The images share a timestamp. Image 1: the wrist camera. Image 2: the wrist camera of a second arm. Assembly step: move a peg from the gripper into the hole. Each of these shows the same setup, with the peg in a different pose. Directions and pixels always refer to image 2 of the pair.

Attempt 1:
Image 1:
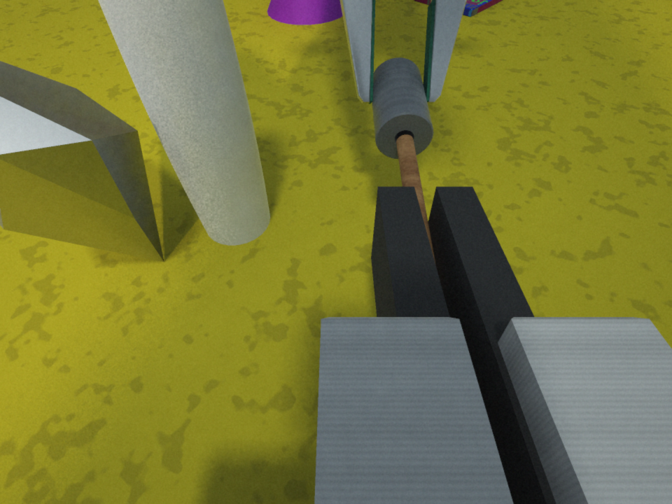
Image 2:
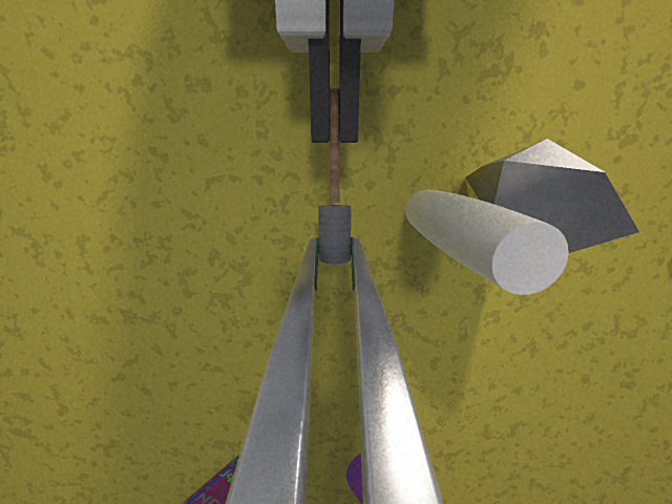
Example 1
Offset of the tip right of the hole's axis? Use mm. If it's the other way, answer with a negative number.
0
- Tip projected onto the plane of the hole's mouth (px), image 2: (334,205)

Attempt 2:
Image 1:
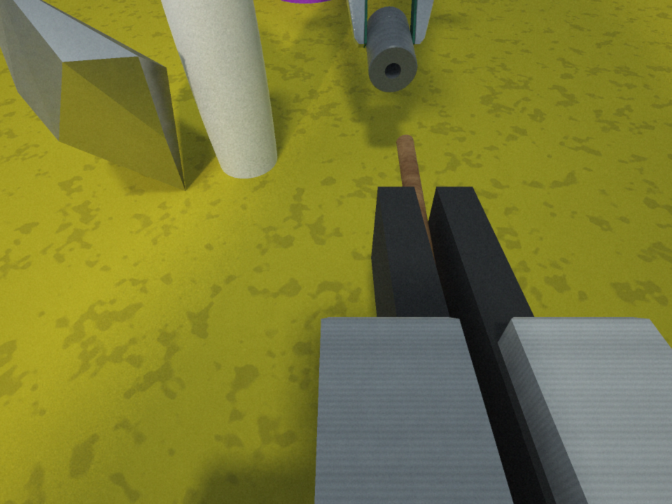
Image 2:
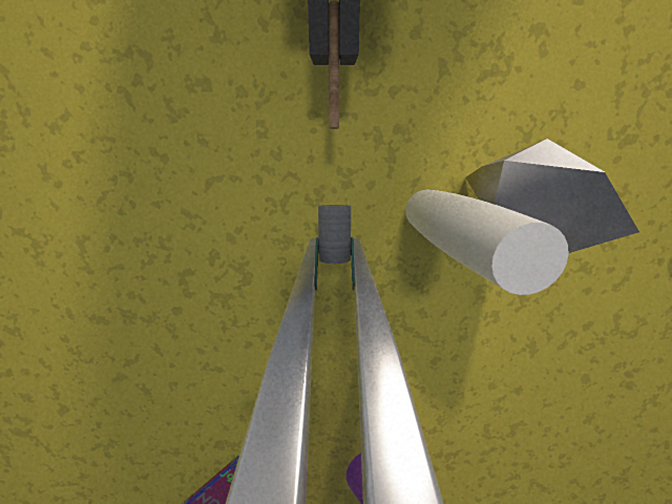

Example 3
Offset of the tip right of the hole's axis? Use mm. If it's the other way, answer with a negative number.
0
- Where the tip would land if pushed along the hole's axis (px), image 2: (334,205)
